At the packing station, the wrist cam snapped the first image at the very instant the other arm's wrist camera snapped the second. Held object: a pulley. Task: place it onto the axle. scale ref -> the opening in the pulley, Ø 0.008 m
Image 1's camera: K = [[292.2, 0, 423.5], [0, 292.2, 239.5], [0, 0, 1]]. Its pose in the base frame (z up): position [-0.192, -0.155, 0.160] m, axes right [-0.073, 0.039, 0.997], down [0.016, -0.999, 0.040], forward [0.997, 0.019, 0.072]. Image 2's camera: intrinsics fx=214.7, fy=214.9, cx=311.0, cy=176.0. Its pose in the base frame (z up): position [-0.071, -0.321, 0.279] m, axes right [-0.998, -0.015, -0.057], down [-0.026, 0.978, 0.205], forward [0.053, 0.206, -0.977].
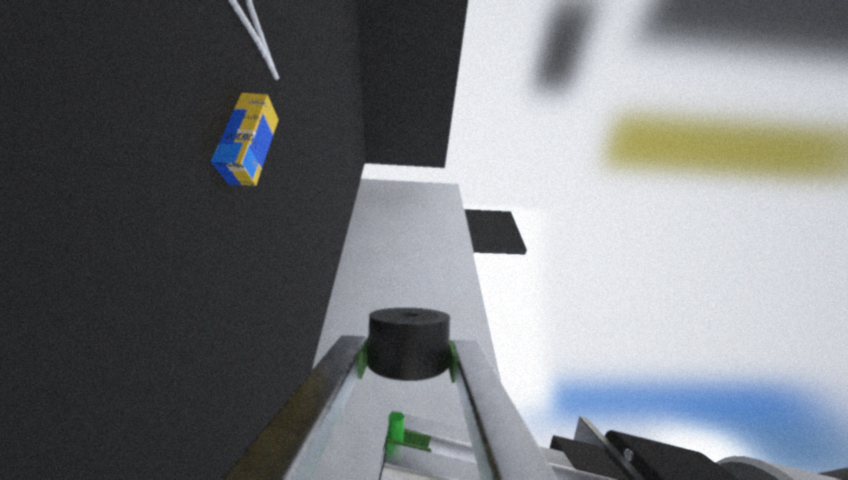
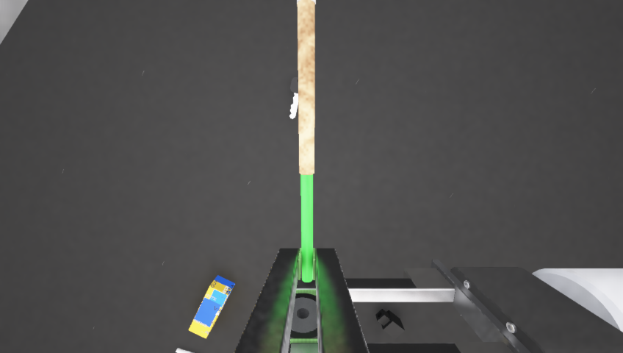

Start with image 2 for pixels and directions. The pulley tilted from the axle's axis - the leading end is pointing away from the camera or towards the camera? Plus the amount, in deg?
Towards, 1 deg
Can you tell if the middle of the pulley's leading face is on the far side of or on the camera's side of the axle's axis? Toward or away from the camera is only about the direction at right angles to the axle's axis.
Camera's side
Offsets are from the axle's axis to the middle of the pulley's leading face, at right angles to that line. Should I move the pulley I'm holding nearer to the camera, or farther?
I should move it farther.
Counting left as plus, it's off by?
3.0 mm
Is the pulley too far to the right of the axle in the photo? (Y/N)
N
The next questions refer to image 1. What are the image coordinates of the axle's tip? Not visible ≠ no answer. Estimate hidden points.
(396, 416)
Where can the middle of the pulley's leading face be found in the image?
(408, 364)
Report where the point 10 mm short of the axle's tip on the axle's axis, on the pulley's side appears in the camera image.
(397, 393)
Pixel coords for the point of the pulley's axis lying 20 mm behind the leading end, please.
(409, 319)
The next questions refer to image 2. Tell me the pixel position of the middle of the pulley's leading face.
(302, 313)
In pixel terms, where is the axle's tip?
(307, 278)
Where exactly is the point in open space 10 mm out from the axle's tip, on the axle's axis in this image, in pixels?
(307, 292)
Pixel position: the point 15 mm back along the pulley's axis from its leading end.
(301, 332)
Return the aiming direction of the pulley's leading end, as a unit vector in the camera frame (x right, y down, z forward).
[0.05, -0.98, -0.21]
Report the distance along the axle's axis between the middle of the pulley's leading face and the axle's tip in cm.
2.17 cm
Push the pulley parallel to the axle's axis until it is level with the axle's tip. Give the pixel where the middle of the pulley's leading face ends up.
(302, 283)
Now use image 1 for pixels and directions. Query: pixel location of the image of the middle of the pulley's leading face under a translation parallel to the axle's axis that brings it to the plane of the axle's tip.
(406, 412)
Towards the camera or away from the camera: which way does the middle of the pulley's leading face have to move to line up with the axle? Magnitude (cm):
Towards, 0.27 cm
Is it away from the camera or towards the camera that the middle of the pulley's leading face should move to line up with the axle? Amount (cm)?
Towards, 0.27 cm
